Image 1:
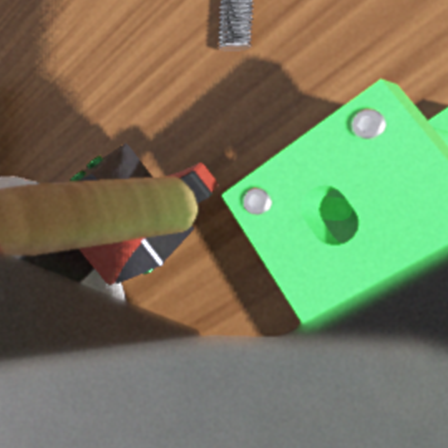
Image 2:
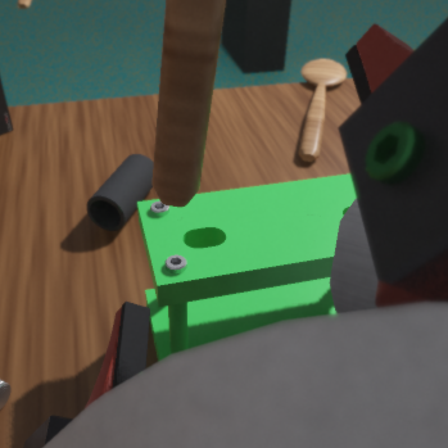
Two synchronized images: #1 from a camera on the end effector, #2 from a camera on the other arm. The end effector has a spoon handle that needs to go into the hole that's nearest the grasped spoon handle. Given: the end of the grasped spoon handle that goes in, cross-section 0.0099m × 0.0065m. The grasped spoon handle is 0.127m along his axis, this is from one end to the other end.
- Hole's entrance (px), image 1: [329, 215]
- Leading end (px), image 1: [185, 203]
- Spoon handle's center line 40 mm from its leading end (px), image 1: [45, 217]
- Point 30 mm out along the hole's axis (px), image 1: [242, 208]
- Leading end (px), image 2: [174, 201]
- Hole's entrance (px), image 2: [204, 237]
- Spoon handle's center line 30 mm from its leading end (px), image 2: [189, 61]
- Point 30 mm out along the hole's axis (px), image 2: [205, 133]
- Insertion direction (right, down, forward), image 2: [-0.02, 0.78, 0.62]
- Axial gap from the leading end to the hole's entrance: 21.2 mm
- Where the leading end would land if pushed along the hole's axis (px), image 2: [176, 274]
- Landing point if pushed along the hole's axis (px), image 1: [246, 208]
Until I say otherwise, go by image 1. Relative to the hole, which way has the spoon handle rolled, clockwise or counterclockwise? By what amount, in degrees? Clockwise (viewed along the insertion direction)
Clockwise, 18 degrees
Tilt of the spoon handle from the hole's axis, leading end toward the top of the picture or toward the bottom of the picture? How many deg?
Up, 5 degrees
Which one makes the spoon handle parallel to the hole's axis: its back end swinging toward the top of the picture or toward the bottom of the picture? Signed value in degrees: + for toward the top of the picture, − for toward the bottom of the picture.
+5
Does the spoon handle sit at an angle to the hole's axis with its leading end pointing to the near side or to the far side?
Far side
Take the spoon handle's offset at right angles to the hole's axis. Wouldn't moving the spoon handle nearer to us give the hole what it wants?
Yes
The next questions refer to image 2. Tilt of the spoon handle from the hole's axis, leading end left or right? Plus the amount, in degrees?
Left, 7 degrees
